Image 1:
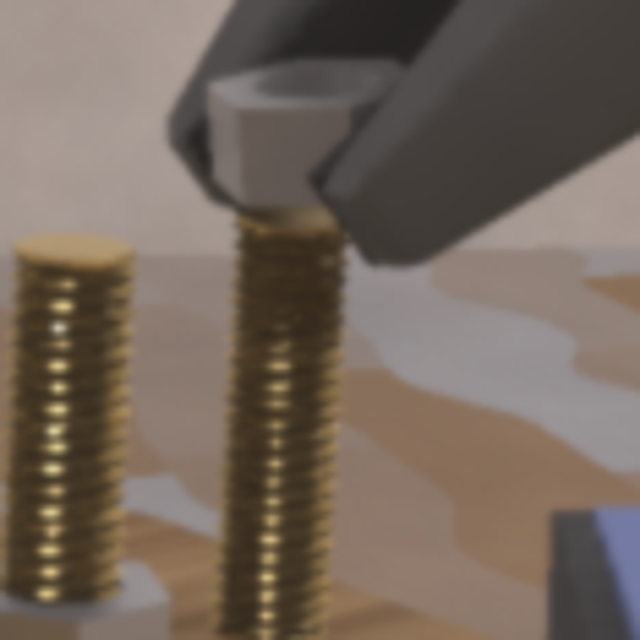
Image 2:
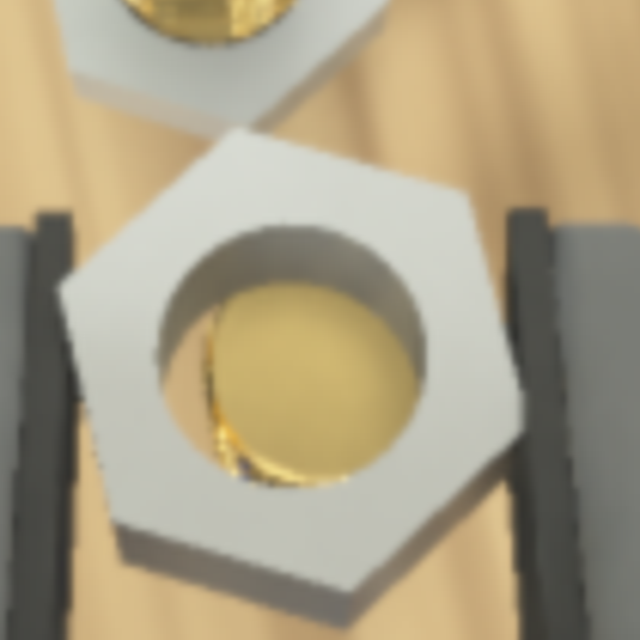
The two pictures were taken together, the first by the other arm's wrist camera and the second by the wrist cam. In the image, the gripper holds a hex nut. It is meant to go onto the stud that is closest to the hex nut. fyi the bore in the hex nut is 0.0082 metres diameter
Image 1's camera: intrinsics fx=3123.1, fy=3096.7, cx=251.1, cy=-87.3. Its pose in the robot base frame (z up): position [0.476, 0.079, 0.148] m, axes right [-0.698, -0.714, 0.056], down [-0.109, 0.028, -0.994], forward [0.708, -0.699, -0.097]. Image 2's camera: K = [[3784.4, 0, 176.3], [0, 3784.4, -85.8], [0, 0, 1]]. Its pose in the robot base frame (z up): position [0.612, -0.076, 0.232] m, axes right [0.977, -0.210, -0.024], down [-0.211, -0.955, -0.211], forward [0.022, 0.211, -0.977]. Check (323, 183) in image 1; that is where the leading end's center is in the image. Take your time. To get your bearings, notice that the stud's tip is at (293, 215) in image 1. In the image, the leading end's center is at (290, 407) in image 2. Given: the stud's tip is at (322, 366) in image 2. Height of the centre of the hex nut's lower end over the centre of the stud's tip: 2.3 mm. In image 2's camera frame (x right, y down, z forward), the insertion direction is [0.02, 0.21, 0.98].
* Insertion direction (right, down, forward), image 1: [-0.06, 0.99, 0.10]
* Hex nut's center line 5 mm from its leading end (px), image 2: (291, 369)
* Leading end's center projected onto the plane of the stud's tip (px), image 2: (290, 413)
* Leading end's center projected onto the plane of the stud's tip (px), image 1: (321, 217)
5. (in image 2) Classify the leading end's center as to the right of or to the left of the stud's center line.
Left
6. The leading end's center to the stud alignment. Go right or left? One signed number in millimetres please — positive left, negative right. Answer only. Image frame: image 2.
-1.1
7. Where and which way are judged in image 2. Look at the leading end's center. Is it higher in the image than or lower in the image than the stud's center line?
Lower
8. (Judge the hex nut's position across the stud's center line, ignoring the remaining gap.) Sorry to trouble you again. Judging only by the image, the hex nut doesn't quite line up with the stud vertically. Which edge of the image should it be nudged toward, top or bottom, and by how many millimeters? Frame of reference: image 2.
Top, 1.5 mm
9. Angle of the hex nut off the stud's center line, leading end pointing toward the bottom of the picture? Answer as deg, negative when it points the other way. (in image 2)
9
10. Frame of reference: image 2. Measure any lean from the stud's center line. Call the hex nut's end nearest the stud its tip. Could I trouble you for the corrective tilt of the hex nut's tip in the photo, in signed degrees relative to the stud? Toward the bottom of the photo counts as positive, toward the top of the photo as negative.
-9°
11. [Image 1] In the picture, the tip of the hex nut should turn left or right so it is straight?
left
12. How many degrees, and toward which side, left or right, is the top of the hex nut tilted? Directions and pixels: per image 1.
7 degrees, left
